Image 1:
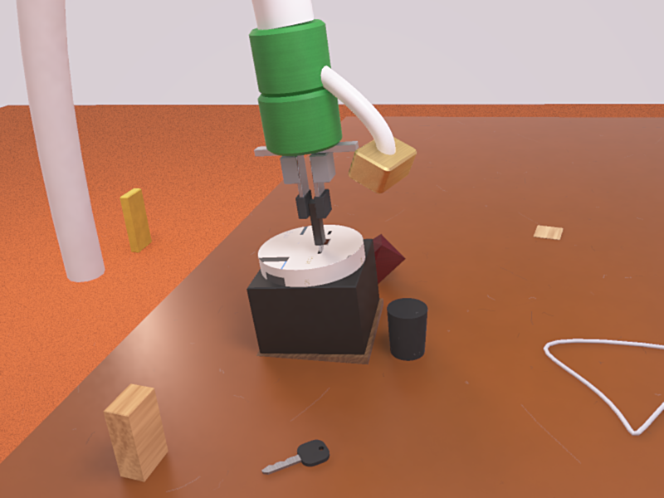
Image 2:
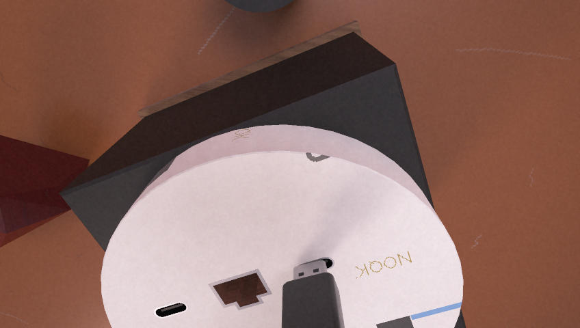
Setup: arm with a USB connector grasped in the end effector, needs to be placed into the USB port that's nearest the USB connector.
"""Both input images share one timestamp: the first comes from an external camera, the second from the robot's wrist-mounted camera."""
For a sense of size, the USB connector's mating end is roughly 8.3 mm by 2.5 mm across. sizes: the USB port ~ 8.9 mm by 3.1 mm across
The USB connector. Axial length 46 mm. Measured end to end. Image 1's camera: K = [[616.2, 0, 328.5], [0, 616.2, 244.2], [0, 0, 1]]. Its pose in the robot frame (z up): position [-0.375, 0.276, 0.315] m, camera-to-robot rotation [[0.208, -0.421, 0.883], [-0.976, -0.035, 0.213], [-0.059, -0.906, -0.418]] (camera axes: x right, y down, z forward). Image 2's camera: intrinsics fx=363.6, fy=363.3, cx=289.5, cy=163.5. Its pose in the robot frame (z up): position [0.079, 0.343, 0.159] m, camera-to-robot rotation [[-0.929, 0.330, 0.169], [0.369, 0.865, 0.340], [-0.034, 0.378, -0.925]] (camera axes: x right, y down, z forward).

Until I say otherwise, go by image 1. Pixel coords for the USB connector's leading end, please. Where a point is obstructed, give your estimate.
(321,250)
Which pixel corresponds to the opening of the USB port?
(319,251)
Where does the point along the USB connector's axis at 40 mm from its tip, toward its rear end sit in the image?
(314,207)
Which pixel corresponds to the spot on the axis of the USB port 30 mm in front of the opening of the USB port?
(315,220)
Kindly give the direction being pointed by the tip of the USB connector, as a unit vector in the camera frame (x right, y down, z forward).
[0.14, 0.91, 0.40]
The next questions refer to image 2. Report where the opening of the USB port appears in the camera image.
(315,266)
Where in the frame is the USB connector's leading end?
(309,266)
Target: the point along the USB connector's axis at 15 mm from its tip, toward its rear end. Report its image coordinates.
(312,317)
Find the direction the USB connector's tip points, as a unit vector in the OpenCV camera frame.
[0.00, -0.45, 0.89]
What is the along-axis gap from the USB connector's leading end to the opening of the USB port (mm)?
1.0 mm
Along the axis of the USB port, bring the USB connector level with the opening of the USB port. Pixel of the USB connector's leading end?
(309,263)
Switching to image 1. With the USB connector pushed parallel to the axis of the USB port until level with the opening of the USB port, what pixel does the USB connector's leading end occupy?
(321,251)
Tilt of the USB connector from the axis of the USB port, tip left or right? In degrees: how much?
right, 0.8°
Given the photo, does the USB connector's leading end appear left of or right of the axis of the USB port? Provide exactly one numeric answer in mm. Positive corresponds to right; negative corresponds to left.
1.7
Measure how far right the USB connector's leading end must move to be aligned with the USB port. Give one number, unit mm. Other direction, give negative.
-1.7
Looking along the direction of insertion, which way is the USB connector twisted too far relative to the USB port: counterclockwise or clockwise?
clockwise
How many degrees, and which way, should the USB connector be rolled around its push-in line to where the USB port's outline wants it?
3.3° counterclockwise.
